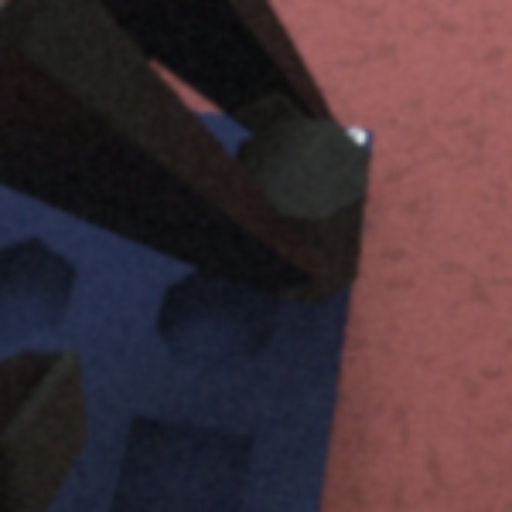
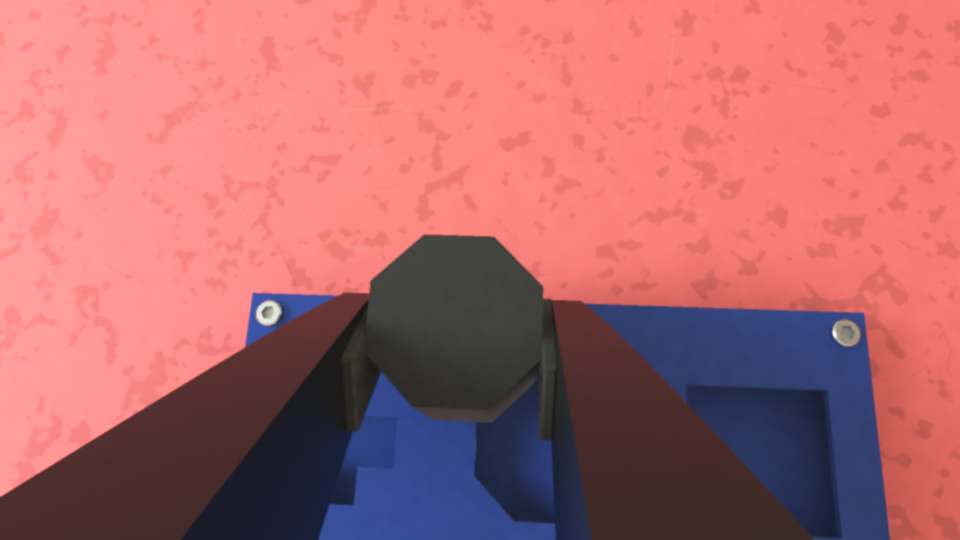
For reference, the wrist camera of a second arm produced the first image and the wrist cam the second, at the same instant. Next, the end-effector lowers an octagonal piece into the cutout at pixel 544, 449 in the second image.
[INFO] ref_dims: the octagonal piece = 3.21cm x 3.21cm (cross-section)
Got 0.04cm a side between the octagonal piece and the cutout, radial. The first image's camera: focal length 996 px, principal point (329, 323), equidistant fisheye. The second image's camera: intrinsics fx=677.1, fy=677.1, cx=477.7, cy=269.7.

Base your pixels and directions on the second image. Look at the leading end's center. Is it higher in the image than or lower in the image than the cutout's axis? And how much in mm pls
22 mm higher

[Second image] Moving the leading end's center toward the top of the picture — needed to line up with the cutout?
No

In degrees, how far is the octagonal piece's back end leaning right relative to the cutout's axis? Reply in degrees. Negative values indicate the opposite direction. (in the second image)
0

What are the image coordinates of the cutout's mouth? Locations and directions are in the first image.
(217, 315)

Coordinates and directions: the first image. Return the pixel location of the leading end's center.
(303, 253)

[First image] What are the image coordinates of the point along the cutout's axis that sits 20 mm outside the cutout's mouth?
(211, 275)

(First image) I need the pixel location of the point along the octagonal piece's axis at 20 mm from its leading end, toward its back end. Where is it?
(303, 210)

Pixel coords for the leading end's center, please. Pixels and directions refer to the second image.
(466, 352)

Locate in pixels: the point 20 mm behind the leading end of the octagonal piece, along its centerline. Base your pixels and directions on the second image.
(461, 336)

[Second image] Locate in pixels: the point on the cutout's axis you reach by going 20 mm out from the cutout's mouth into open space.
(549, 447)

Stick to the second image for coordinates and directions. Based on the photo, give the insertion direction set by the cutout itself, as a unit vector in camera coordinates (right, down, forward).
[0.04, 0.27, 0.96]

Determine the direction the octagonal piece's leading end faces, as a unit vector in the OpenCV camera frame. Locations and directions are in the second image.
[0.04, 0.27, 0.96]

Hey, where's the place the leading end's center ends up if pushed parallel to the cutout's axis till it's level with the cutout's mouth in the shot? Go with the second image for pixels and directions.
(468, 356)

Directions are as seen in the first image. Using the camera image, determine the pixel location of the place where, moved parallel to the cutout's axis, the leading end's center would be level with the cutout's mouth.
(302, 268)

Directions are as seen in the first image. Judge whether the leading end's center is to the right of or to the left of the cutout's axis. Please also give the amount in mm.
25 mm right

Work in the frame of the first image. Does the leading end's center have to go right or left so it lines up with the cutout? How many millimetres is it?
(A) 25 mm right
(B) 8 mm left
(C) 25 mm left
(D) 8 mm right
C

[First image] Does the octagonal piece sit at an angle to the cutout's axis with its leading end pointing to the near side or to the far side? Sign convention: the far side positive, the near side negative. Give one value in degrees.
0

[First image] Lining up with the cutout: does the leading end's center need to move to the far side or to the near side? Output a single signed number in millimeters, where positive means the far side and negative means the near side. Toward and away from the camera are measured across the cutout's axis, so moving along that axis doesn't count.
-14
